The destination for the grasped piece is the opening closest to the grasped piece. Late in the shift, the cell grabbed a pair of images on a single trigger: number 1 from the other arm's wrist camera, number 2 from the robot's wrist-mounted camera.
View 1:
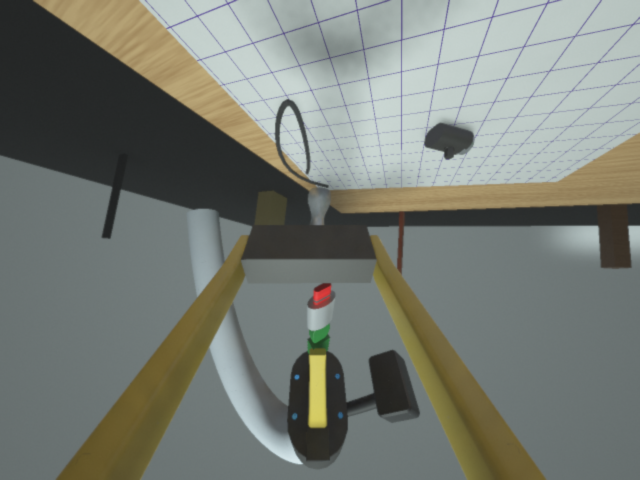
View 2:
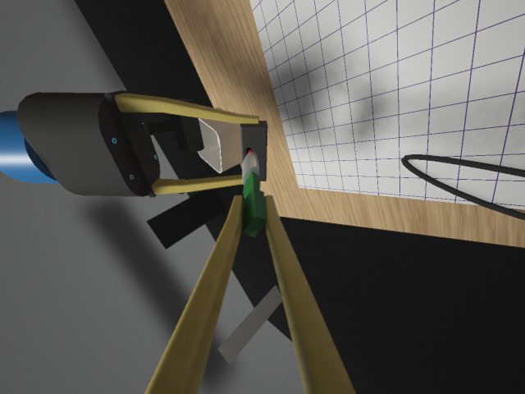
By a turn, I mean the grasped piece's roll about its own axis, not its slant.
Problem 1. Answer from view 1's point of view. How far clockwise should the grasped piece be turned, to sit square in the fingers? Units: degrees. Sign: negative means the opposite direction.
32

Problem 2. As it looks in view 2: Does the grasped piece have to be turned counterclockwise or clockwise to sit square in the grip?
counterclockwise
